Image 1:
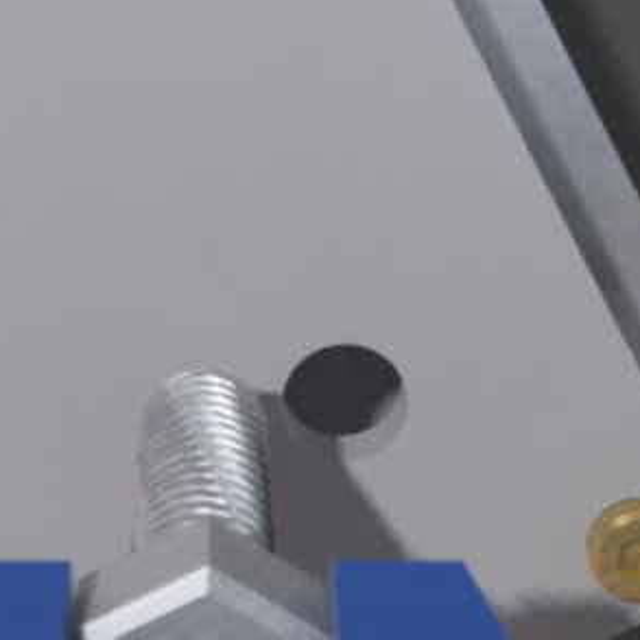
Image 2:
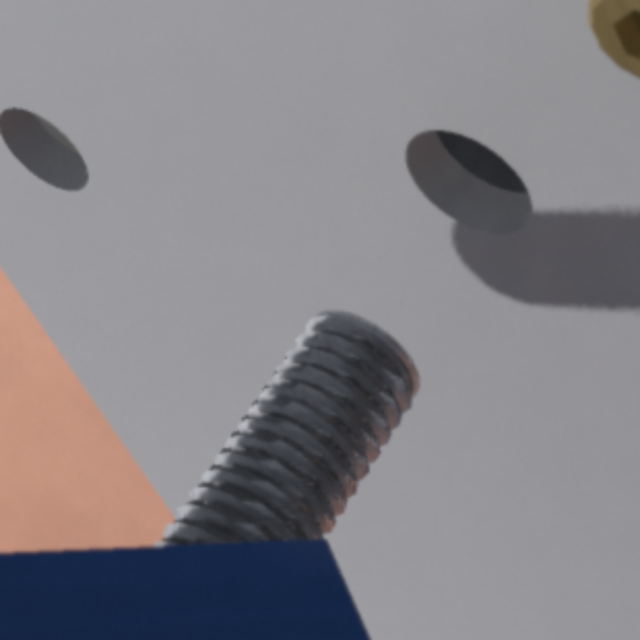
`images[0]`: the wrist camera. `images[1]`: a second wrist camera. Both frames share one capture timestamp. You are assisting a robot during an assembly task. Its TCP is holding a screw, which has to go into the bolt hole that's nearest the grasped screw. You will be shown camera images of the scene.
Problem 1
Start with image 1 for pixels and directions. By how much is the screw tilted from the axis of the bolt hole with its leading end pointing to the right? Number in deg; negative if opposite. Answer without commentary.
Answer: 0

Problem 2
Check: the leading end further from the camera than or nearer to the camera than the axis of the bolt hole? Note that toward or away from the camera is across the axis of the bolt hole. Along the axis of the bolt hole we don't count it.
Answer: Nearer
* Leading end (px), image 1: [203, 425]
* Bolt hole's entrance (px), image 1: [344, 403]
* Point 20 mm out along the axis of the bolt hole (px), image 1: [369, 567]
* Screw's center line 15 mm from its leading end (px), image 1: [202, 556]
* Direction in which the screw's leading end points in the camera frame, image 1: [-0.02, -0.17, 0.98]
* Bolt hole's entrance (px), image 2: [467, 182]
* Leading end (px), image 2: [366, 352]
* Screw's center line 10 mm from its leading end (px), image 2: [281, 482]
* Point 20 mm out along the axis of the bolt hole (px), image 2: [293, 444]
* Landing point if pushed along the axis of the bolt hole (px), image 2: [428, 259]
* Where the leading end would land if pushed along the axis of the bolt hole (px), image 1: [203, 368]
